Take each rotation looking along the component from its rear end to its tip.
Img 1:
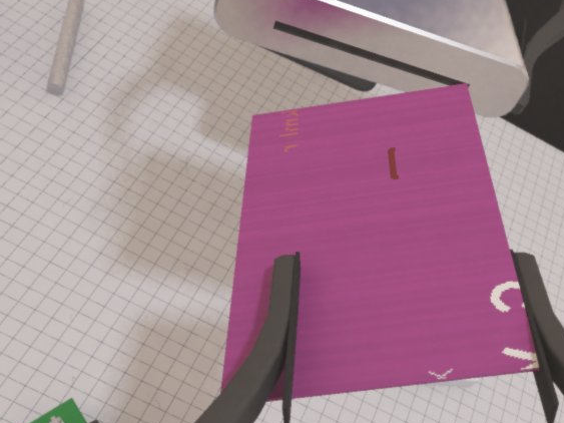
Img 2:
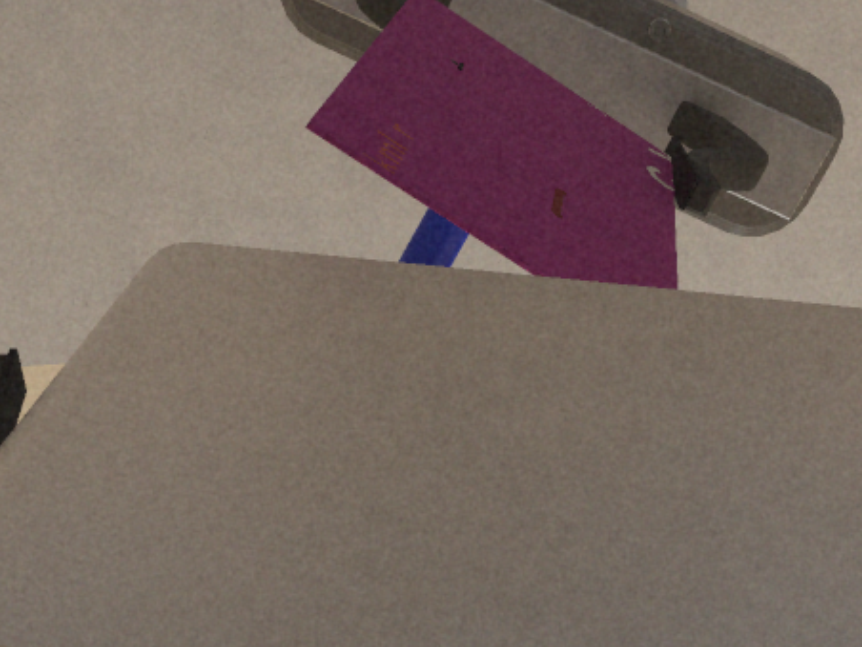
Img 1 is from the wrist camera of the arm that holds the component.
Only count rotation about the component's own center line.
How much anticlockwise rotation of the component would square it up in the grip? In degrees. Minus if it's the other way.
-8
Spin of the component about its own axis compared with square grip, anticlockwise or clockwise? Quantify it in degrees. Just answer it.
anticlockwise, 8°
